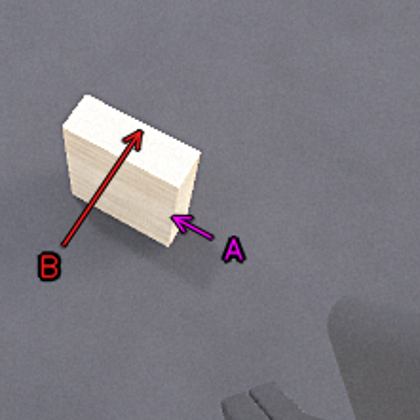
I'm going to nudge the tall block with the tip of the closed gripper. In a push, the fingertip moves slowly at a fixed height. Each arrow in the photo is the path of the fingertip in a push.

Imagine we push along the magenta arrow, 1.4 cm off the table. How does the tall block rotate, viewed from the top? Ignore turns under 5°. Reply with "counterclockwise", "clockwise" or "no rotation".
no rotation
